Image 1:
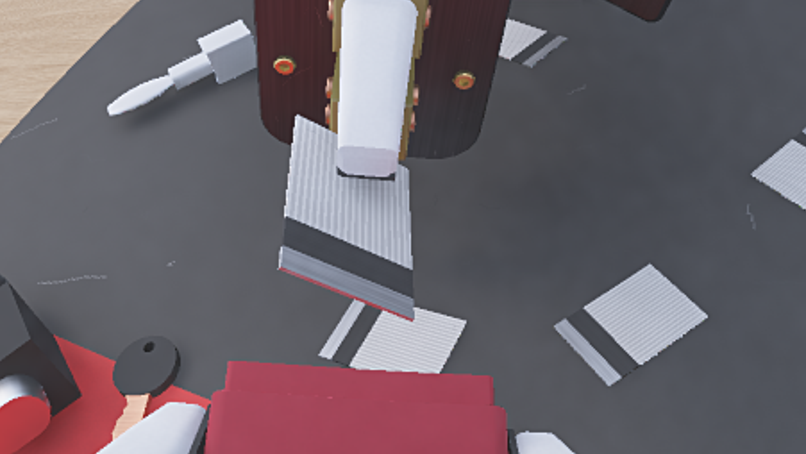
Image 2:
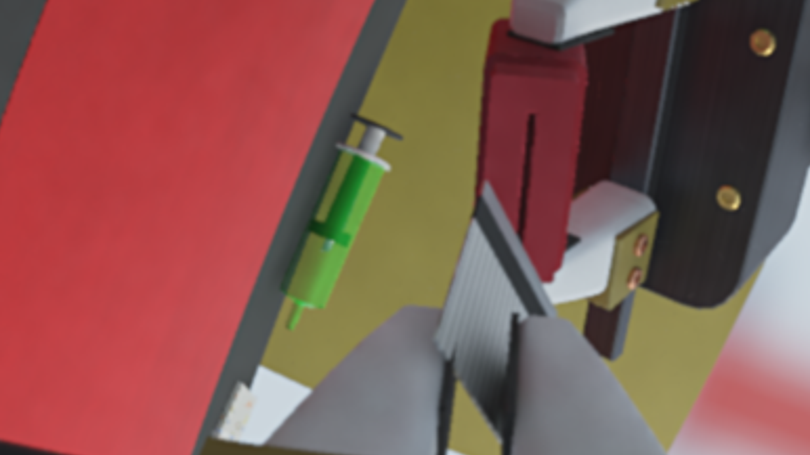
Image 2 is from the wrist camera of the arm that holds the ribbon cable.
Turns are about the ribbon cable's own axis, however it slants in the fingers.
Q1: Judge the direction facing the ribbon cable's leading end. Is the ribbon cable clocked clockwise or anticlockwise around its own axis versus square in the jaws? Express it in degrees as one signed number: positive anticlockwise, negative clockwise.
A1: -30

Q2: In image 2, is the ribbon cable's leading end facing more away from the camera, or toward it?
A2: away

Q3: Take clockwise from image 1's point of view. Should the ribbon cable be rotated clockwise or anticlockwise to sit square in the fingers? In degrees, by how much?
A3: 30° anticlockwise

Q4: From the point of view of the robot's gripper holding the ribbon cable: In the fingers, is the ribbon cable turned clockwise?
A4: no

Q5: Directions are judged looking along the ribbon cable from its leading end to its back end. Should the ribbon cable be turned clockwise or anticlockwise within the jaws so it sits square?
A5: anticlockwise
